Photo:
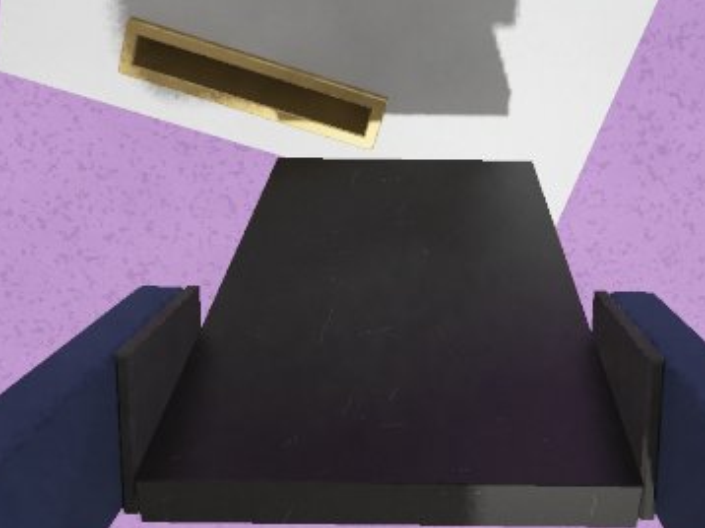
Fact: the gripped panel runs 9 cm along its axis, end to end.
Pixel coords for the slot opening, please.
(253,87)
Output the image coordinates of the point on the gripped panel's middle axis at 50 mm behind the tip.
(398,299)
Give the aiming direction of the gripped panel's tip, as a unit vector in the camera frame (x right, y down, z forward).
[0.00, -0.42, 0.91]
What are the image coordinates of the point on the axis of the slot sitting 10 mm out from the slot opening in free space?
(244,100)
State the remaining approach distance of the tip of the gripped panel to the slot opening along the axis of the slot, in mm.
19.2 mm
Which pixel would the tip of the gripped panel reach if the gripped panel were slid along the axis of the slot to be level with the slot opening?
(406,140)
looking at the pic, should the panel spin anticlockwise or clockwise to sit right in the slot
clockwise
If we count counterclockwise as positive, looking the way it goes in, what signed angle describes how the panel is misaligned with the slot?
18°
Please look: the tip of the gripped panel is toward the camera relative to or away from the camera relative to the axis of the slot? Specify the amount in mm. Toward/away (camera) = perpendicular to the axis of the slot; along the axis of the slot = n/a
away, 0.4 mm
